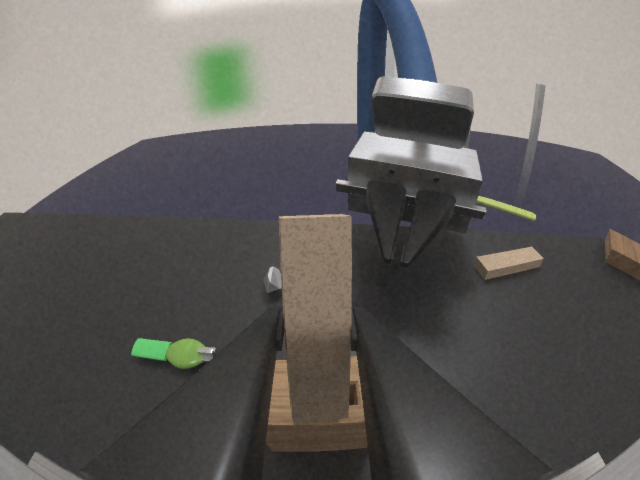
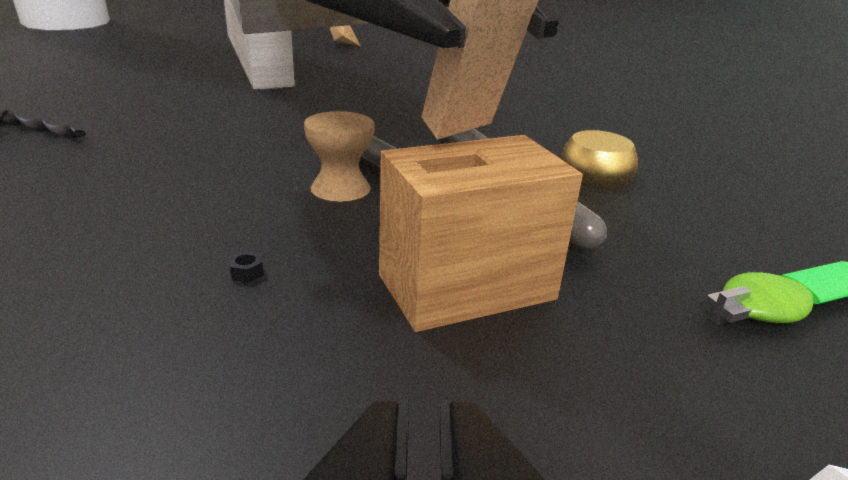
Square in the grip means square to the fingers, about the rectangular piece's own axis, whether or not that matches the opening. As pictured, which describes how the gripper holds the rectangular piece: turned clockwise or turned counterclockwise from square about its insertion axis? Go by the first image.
It's held turned counterclockwise from square.

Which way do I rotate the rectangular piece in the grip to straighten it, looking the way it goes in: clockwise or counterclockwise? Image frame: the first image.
clockwise

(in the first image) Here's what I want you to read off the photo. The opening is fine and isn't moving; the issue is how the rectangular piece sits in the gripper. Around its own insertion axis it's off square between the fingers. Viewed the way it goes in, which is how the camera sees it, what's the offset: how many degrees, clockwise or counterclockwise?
10 degrees counterclockwise

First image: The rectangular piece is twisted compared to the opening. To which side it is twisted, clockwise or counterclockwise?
Counterclockwise

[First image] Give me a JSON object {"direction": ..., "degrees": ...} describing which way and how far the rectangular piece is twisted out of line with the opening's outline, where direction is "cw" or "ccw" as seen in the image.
{"direction": "ccw", "degrees": 10}

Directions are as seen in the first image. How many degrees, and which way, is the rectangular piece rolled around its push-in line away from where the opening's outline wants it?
10° counterclockwise.

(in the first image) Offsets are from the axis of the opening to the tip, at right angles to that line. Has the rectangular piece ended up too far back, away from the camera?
No

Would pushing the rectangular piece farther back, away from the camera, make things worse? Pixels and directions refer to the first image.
No

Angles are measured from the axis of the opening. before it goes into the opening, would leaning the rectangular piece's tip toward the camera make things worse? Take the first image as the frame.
yes

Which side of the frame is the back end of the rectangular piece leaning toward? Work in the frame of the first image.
Right

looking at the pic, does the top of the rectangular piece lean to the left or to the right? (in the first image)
right

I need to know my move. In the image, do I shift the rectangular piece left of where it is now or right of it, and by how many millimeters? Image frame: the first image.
Right of it, 6 mm
